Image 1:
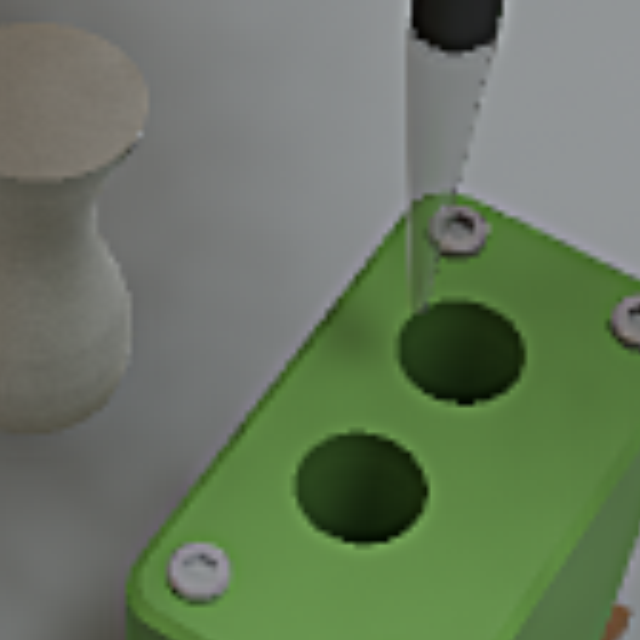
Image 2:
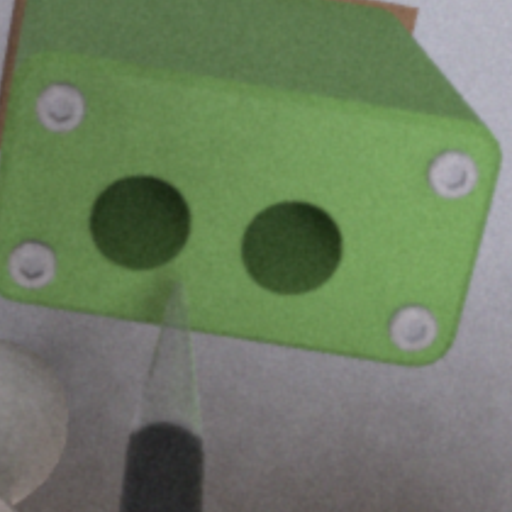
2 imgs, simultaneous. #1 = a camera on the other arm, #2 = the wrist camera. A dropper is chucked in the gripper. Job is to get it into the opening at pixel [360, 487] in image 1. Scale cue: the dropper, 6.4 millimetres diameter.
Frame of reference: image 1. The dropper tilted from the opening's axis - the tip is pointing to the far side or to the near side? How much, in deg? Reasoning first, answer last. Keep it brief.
Tip at (417, 309)
30 mm back along its center line: (453, 32)
If it were straight, that would be at (462, 63)
The difference has a component of 32.0 px to the far side
At about 10.38 px/mm, that's 32.0 / 10.38 = 3.1 mm
Its tail end leans asin(3.1 / 30) = 6° that way, so its tip points to the near side
Answer: near side, 6°
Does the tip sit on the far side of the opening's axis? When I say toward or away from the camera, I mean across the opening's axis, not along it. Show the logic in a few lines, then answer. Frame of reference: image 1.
Image 1: tip at (417, 309), opening at (360, 487)
Image 2: tip at (179, 286), opening at (291, 248)
Let g be the gap along the axis, d the offset away from image 1's camera, and s the offset to the right in image 1
s ≈ 2.1 mm
In image 1 it looks 15.2 mm out along the axis: 0.53 g + 0.85 d - 0.01 s = 15.2
In image 2 it looks -12.1 mm across the axis (right is positive): -0.99 d + 0.12 s = -12.1
Solving: g = 8.7 mm, d = 12.5 mm
Answer: yes
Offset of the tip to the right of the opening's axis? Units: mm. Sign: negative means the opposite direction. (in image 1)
2.1
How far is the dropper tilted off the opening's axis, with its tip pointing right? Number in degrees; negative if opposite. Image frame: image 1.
2
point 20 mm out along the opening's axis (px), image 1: (383, 348)
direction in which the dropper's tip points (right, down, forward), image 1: [0.06, 0.63, 0.77]
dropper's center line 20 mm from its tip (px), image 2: (170, 387)
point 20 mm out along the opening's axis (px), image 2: (318, 329)
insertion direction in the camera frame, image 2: [0.01, -0.27, 0.96]
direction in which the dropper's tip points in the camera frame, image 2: [0.10, -0.32, 0.94]
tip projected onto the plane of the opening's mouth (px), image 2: (174, 253)
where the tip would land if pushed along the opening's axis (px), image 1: (406, 370)
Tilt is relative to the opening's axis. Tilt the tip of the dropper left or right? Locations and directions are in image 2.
Left
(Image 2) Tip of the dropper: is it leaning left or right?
Right.
